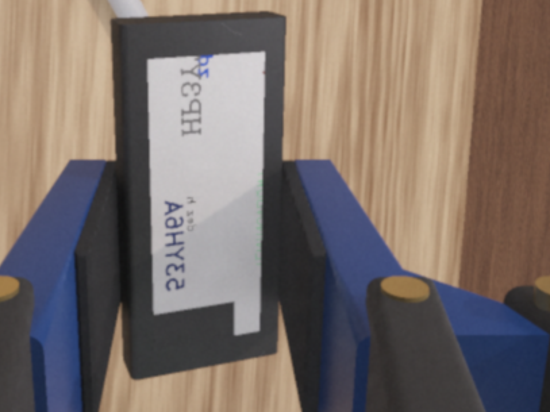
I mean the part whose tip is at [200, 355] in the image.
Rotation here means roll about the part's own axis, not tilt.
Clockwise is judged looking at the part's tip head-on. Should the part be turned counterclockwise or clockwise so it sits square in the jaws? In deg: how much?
Counterclockwise, 18°
